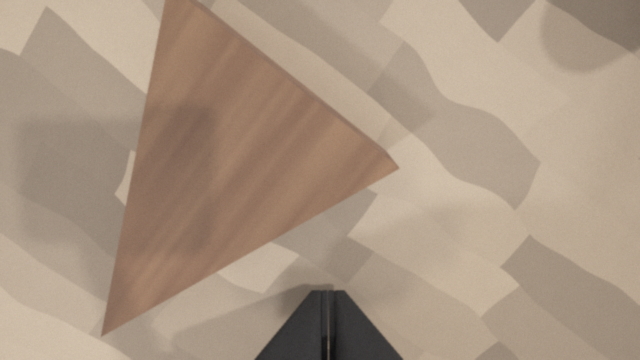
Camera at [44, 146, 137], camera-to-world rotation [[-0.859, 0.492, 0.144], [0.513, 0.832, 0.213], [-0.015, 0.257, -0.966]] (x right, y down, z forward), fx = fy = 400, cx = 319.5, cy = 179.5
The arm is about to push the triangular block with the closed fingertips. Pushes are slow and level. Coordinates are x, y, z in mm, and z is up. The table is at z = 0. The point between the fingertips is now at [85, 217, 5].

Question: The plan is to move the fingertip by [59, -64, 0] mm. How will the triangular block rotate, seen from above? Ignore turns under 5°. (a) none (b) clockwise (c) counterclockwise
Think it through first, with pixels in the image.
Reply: The push goes from [328, 302] to [96, 239].
In the image, it goes mostly left.
The center of mass is at [230, 166]. Projected to the push's height, it's at [235, 161].
The push's line passes below the center of mass.
Pushing left, below the center of mass, turns it clockwise.
Answer: b
